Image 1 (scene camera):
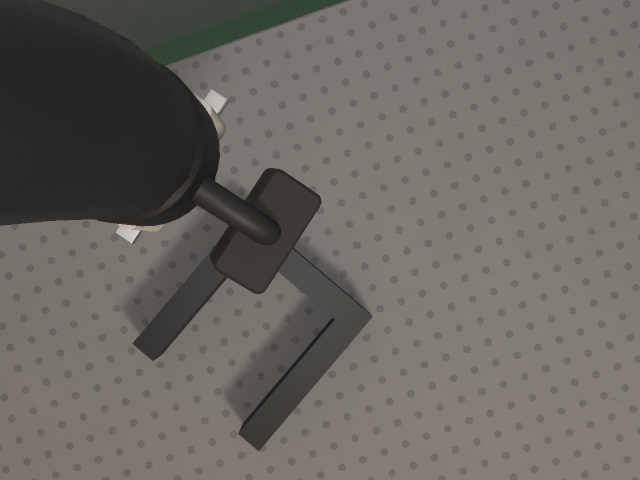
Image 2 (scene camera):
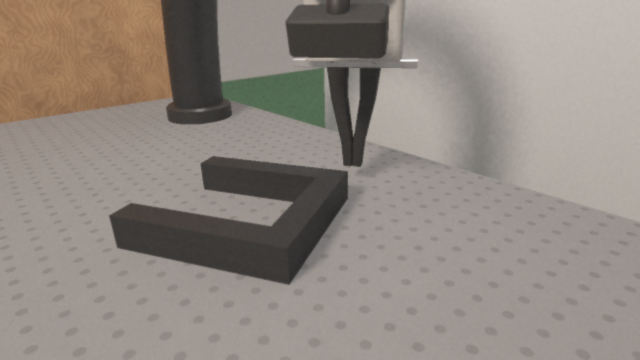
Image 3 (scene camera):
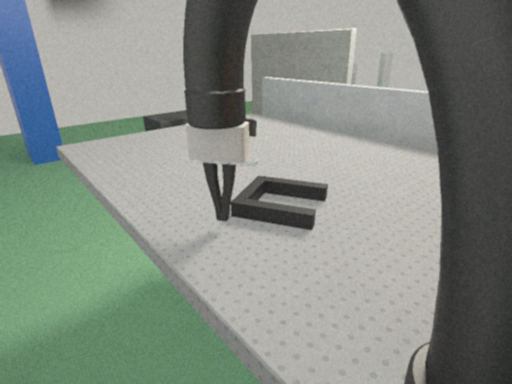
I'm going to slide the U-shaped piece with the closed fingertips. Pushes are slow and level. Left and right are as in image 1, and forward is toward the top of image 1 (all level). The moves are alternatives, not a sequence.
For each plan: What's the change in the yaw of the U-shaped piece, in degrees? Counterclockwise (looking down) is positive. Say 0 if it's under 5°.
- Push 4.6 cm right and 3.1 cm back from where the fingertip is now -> -10
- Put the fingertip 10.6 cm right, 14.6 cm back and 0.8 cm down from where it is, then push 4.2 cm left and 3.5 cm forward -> 0
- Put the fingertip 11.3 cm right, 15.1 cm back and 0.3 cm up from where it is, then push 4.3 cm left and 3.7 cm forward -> 0
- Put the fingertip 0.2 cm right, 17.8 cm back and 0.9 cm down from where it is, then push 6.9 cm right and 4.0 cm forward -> 14
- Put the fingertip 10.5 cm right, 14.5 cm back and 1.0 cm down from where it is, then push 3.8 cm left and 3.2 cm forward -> 0
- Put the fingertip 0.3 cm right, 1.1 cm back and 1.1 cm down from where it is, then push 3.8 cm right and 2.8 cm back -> -9
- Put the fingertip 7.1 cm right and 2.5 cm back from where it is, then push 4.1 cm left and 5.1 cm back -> 19
